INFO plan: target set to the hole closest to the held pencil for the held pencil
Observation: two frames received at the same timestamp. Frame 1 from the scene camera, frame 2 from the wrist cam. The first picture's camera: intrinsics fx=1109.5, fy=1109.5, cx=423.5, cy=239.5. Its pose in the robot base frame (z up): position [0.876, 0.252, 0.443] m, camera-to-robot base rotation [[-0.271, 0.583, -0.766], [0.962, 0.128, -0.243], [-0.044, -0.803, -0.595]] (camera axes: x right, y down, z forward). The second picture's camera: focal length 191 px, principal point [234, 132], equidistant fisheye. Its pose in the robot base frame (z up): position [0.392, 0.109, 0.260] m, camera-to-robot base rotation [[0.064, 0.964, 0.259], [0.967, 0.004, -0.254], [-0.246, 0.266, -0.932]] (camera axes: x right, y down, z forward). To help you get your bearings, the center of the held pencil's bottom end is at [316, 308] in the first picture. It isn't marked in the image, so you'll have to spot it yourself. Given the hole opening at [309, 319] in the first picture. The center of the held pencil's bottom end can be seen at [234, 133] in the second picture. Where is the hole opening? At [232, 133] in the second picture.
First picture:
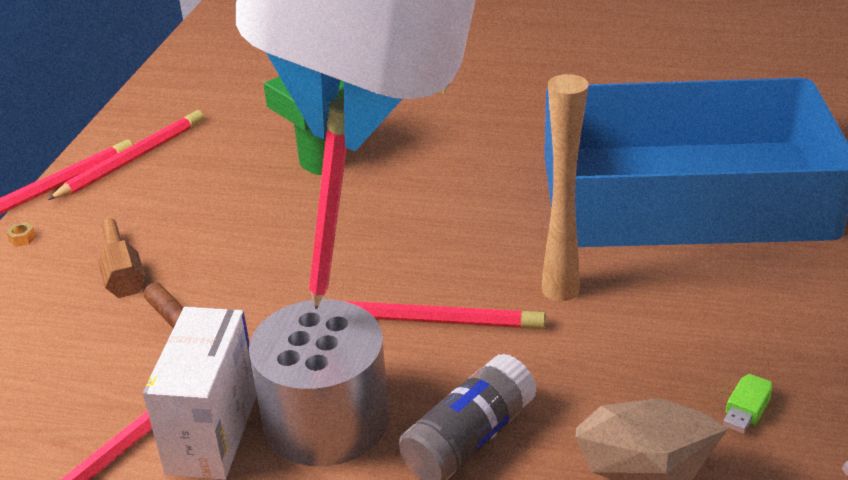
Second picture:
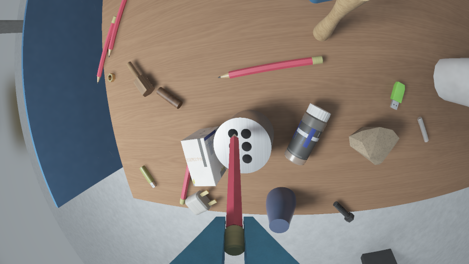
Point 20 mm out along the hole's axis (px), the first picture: [305, 291]
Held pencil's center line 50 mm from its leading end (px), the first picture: [323, 248]
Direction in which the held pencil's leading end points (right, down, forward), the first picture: [-0.15, 0.66, 0.73]
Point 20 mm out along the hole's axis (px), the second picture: [228, 138]
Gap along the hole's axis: 7 mm
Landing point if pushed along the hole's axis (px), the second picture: [235, 132]
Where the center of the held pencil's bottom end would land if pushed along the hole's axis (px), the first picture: [317, 318]
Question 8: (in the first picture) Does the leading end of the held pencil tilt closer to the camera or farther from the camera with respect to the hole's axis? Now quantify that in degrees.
Farther, 13 degrees
